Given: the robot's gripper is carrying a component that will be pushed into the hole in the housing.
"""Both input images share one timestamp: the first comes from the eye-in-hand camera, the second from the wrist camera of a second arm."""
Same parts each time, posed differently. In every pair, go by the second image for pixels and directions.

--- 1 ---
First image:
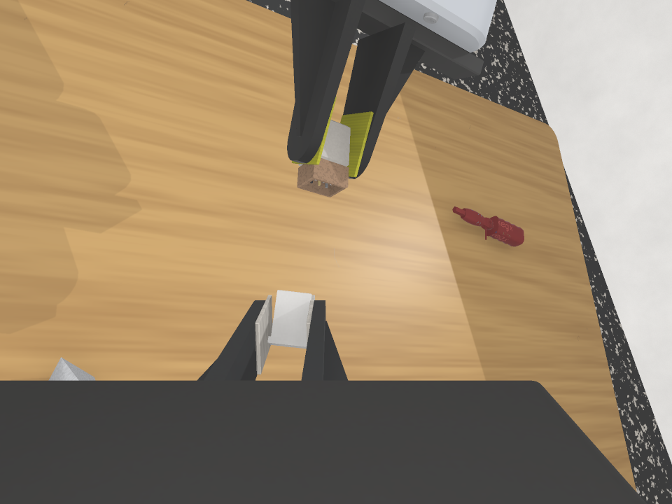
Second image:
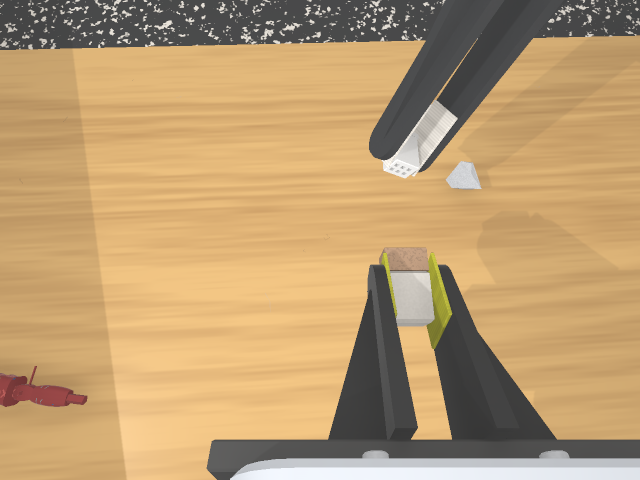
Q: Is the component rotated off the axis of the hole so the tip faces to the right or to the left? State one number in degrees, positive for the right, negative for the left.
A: -1
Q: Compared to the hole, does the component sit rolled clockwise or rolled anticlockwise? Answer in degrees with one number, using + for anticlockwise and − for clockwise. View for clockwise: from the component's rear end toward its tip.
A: 28
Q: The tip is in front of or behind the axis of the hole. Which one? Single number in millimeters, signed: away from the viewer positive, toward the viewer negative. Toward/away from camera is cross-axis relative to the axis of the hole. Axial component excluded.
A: 7.5
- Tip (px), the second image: (401,169)
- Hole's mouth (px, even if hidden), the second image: (401,252)
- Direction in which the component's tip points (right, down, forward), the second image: [-0.04, 0.92, -0.40]

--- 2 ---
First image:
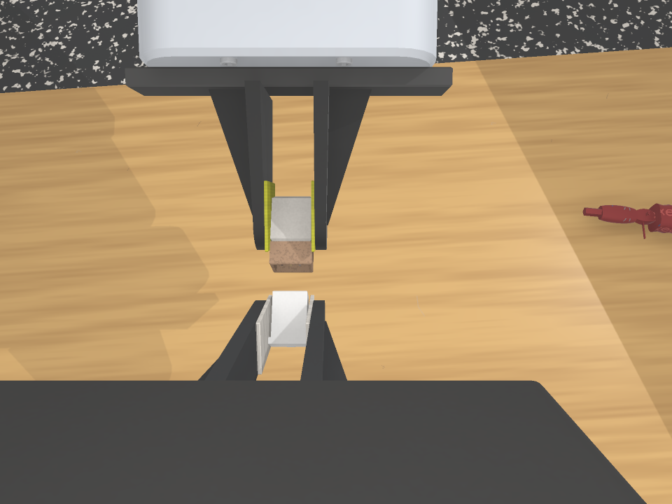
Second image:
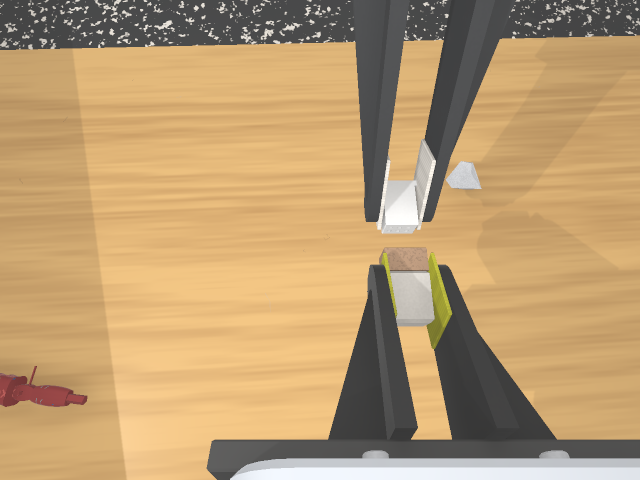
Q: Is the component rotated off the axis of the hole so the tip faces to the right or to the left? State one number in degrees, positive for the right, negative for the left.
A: 0
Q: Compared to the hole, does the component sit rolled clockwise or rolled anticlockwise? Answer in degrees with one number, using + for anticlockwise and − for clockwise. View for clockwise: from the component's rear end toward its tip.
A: 0
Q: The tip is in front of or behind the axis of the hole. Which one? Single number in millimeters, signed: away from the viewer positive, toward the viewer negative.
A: 0.0
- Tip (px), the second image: (399,229)
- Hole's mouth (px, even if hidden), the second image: (401,252)
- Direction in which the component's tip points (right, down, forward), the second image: [0.00, 0.94, -0.35]

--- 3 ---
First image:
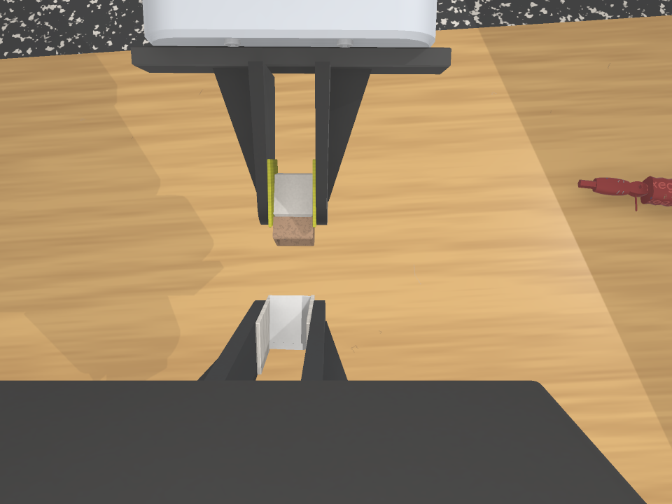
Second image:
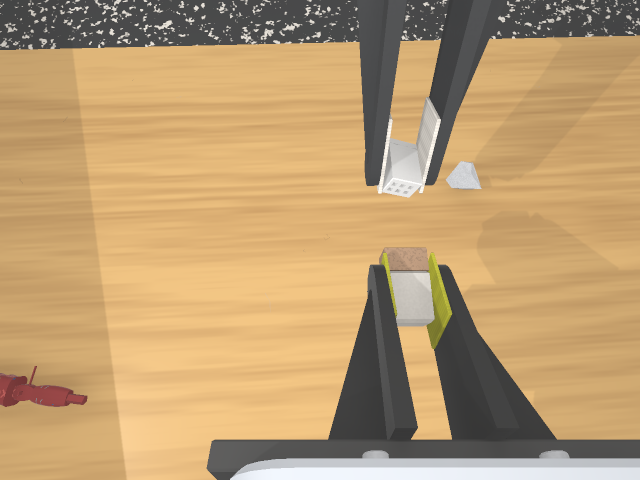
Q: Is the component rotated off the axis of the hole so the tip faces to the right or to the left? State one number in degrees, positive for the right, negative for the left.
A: 1
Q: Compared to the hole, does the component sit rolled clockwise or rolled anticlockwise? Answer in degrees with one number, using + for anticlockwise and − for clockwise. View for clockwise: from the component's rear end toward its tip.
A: 18
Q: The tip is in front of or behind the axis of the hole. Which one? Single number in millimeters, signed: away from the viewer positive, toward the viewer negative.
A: -8.2
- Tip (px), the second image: (401,188)
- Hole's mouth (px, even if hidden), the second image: (401,252)
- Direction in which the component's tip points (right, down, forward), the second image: [-0.01, 0.90, -0.44]

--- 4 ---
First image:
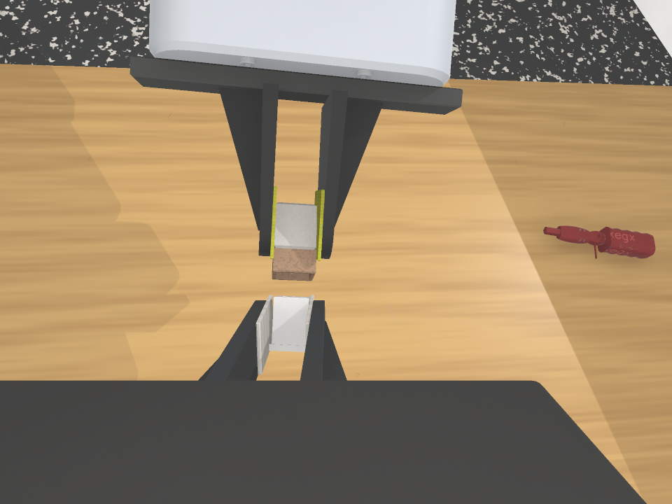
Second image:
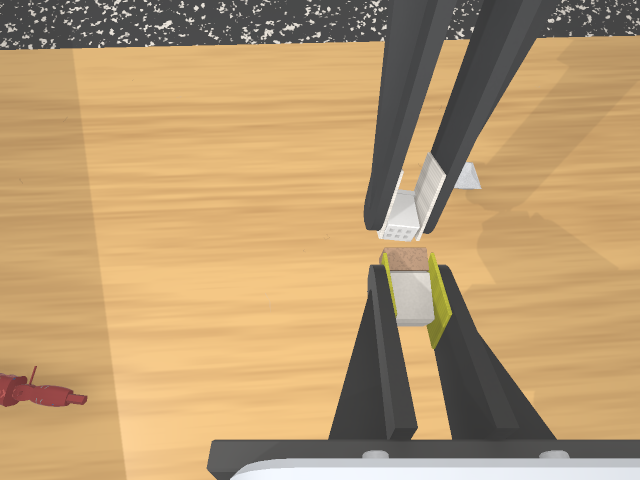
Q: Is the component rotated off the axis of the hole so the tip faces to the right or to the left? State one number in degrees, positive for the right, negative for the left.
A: 3
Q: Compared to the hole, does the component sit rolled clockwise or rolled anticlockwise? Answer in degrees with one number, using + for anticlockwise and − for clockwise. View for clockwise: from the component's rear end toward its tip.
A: 9
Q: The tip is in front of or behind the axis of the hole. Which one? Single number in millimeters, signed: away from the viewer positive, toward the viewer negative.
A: 0.0
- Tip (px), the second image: (400,233)
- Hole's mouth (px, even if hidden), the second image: (401,252)
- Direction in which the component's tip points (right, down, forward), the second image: [0.00, 0.81, -0.58]

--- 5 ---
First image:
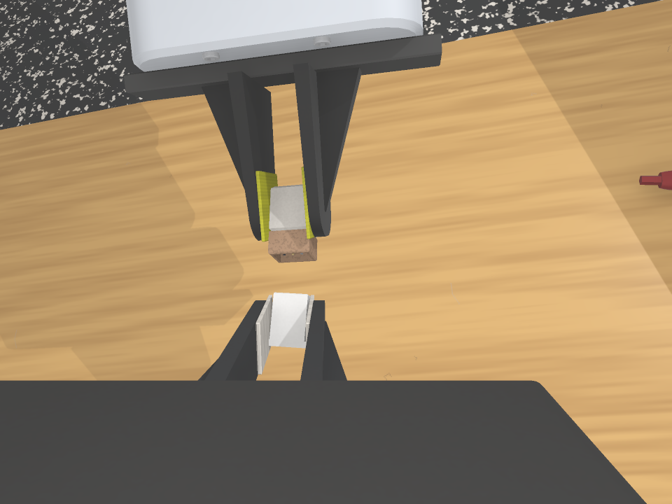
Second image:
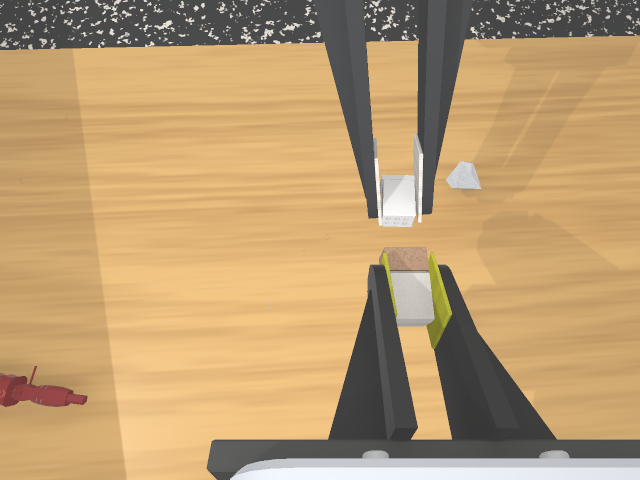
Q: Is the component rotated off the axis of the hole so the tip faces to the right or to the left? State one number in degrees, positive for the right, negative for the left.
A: -3
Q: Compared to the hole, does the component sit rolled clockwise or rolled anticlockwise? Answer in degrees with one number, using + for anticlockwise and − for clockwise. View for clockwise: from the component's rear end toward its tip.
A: -5
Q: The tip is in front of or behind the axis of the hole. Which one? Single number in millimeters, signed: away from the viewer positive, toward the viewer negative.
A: 1.5
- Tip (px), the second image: (397,221)
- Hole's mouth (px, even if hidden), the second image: (401,252)
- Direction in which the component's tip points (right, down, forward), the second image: [-0.08, 0.90, -0.44]
